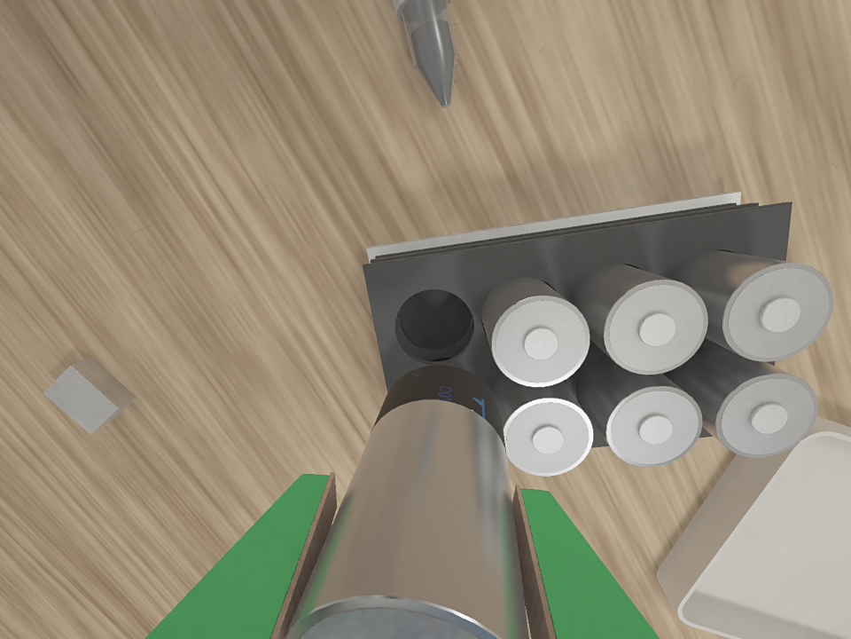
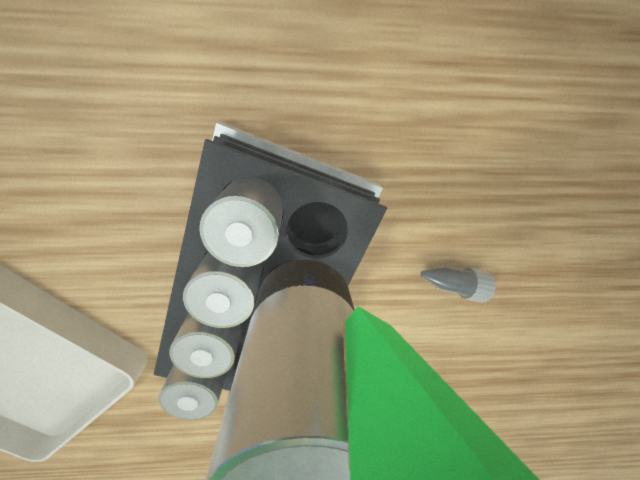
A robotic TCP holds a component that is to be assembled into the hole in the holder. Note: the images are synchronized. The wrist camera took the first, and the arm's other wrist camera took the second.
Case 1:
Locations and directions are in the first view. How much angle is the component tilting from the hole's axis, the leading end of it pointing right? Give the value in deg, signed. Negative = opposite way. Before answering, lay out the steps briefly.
Leading end at [441, 418]
50 mm back along its center line: [415, 602]
If it were straight, that would be at [435, 593]
The difference has a component of 19.7 px left
At about 6.55 px/mm, that's 19.7 / 6.55 = 3.0 mm
Its tail end leans asin(3.0 / 50) = 3° that way, so its leading end points right
Answer: 3

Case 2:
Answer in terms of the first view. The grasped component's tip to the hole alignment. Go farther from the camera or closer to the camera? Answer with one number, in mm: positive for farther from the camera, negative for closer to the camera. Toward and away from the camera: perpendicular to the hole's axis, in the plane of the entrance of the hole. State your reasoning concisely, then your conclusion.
The first view: leading end at [441, 418], hole at [434, 328]
The second view: leading end at [304, 301], hole at [317, 231]
Let g be the gap along the axis, d the offset away from the first view's camera, and s the offset to the right in the first view
s ≈ 4.4 mm
In the first view it looks 24.6 mm out along the axis: 0.31 g + 0.95 d - 0.04 s = 24.6
In the second view it looks 24.2 mm out along the axis: 0.4 g - 0.58 d + 0.71 s = 24.2
Solving: g = 61.4 mm, d = 6.0 mm
Answer: -6.0

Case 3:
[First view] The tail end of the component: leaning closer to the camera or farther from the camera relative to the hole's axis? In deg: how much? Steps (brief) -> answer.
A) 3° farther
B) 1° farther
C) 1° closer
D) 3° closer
If it were straight, the component would be seen about 31° from end-on
It's seen about 34° from end-on
Its tail end leans 34 - 31 = 3° farther from the camera, so its leading end points closer to the camera
Answer: A

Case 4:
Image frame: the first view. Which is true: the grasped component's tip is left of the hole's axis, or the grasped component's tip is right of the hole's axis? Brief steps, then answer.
Leading end at [441, 418], hole at [434, 328]
Gap along the axis ≈ 61.6 mm
Pushed straight in, it lands at [443, 342]
Its miss has a component of 10.2 px right
Scale that way ≈ 2.32 px/mm
Offset = 10.2 / 2.32 = 4.4 mm
Answer: right
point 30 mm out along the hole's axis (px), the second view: [320, 257]
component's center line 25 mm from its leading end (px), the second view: [304, 350]
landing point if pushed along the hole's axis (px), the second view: [303, 232]

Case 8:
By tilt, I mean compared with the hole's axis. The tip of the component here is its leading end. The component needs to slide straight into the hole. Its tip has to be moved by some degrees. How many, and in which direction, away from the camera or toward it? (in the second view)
4 degrees, toward the camera.

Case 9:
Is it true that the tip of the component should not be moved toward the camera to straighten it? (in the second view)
No

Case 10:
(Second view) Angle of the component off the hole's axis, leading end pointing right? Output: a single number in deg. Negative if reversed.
0
